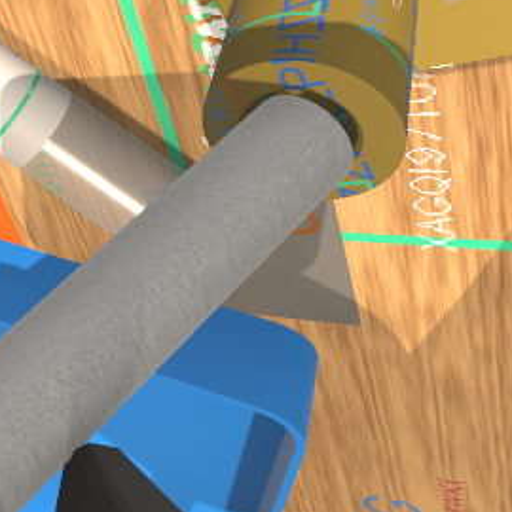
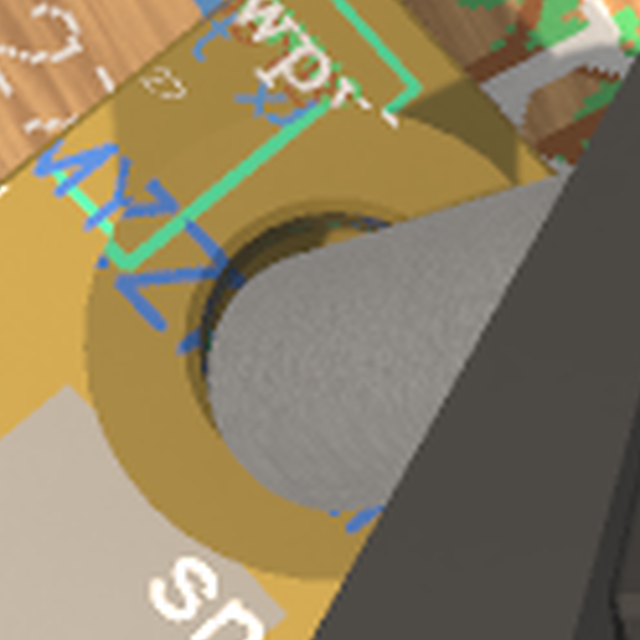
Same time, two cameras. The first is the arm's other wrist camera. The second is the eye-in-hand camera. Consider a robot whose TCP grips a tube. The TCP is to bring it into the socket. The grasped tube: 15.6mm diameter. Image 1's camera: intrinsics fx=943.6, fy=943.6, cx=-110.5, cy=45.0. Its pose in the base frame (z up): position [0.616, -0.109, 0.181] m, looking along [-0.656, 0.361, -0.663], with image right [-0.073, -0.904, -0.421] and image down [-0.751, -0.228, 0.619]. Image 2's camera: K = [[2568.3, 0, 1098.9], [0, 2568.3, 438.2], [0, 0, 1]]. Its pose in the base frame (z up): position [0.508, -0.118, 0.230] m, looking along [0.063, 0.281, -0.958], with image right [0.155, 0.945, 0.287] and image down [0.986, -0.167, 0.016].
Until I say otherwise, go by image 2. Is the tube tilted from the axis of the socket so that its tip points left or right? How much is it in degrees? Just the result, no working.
23° left
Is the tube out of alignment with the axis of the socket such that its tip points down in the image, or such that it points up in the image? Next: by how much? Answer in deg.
5° down
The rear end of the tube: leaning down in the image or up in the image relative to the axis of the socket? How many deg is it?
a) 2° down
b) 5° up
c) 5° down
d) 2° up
b
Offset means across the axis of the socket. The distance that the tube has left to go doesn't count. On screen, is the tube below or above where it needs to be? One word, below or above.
below
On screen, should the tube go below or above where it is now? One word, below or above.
above
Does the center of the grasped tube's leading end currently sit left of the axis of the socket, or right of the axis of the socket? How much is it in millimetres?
0.2 mm left
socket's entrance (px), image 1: [299, 133]
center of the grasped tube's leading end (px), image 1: [303, 139]
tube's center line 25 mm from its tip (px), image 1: [202, 235]
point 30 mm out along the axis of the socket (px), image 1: [269, 286]
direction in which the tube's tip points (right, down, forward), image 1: [0.75, -0.49, 0.45]
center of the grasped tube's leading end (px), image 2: [336, 381]
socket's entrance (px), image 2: [338, 344]
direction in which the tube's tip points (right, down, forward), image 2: [-0.64, 0.07, 0.76]
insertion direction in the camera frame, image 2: [-0.29, -0.02, 0.96]
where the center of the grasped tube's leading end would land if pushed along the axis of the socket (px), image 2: [336, 381]
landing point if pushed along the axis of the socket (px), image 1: [305, 124]
